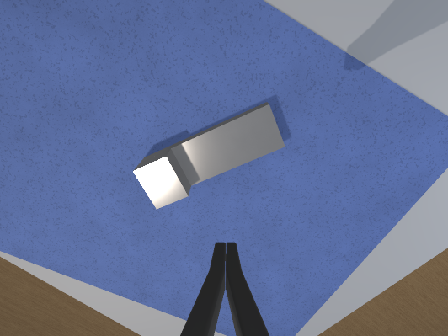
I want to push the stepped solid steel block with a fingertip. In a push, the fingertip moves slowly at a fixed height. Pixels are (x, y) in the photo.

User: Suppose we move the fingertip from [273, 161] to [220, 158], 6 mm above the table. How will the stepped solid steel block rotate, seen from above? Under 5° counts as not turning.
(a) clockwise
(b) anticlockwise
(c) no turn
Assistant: b
